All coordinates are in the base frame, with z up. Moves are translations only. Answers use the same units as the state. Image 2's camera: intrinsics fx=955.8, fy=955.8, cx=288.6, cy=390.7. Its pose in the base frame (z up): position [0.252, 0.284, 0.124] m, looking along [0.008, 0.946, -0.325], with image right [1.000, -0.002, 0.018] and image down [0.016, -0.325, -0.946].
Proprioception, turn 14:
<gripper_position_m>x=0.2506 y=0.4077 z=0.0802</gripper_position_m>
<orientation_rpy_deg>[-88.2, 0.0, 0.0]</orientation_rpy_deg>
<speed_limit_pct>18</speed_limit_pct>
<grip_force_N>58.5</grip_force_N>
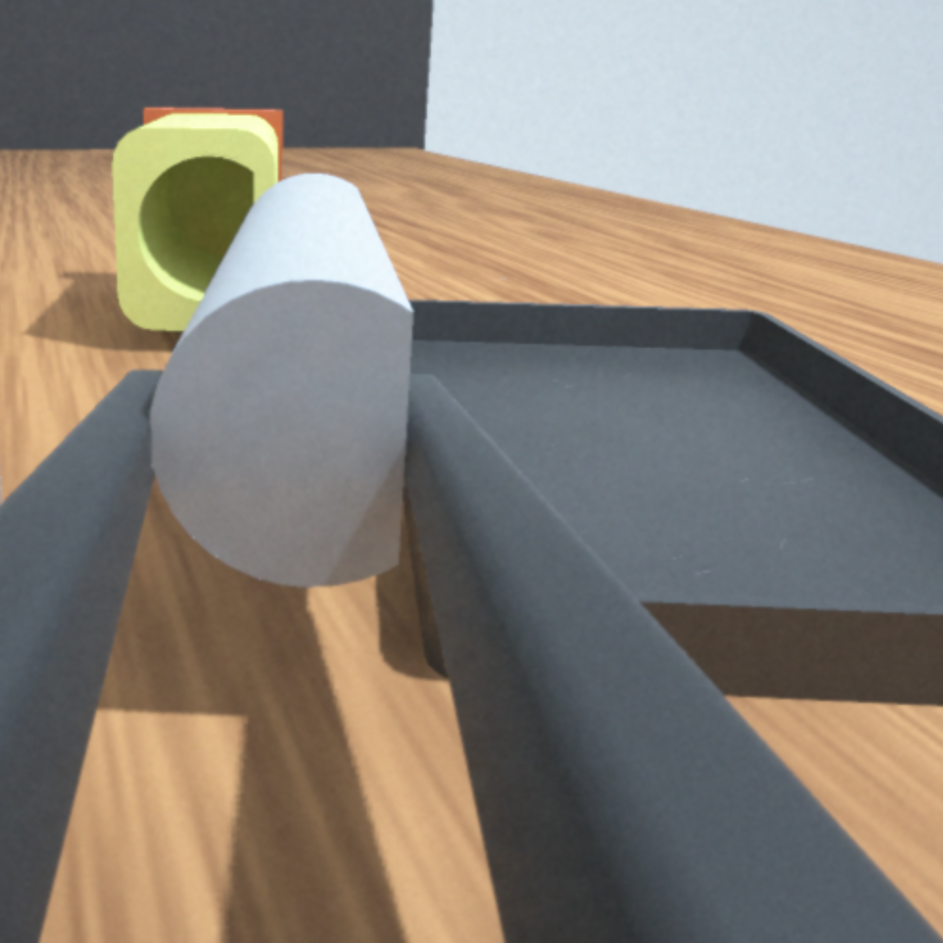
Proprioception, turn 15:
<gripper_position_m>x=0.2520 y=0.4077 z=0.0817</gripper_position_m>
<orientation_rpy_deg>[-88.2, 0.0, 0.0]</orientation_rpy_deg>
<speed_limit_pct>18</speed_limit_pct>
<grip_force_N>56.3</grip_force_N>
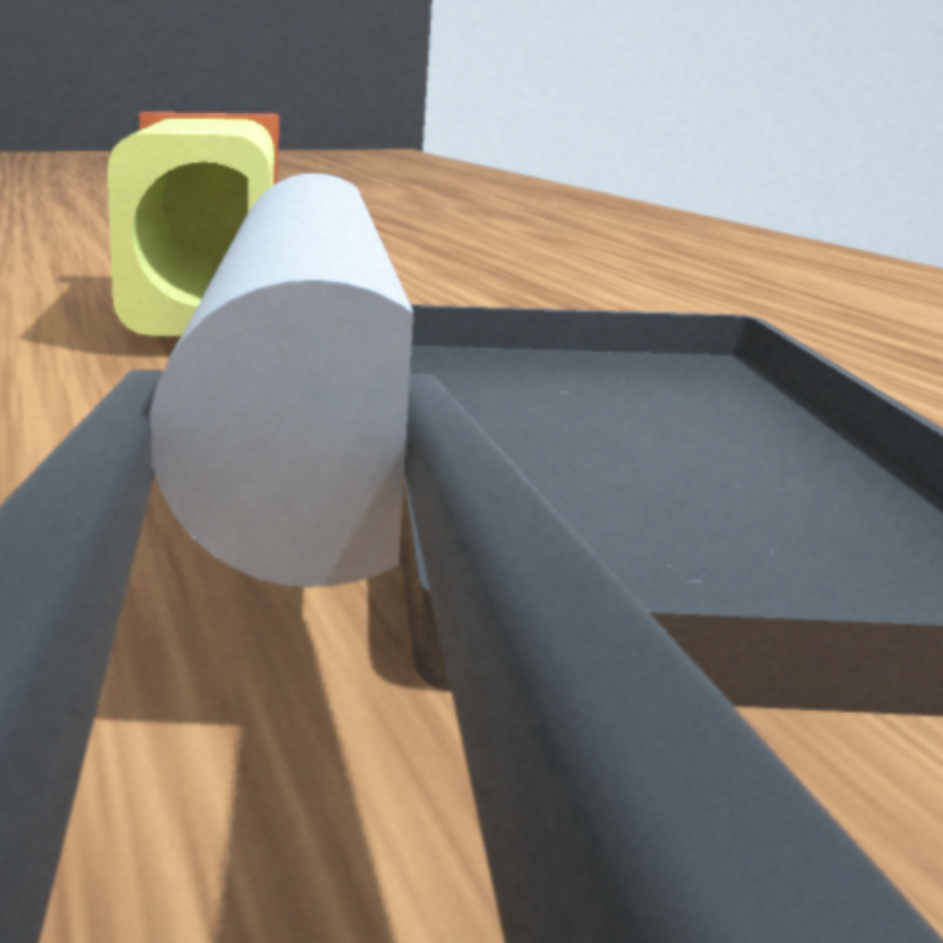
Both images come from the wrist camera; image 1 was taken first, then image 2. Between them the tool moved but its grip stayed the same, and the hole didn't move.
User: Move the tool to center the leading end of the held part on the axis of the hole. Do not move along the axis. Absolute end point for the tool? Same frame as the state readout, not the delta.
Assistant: x=0.2233 y=0.4077 z=0.0814
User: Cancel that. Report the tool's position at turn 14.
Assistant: x=0.2506 y=0.4077 z=0.0802
